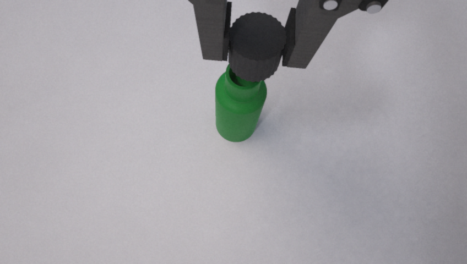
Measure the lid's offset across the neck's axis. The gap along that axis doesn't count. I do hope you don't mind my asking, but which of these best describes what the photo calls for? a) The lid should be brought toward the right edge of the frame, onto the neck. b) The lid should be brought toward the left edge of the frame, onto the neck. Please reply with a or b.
b
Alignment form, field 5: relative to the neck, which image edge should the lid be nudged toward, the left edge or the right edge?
Left edge
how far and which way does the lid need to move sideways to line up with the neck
4 mm left
